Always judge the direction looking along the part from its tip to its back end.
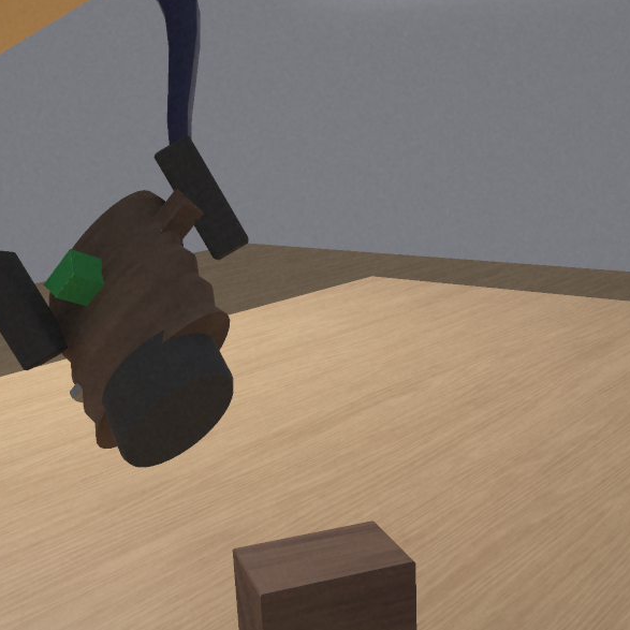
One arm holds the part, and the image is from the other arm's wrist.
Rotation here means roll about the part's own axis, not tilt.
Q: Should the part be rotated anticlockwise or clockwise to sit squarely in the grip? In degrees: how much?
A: 27° clockwise
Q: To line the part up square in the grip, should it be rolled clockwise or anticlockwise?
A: Clockwise
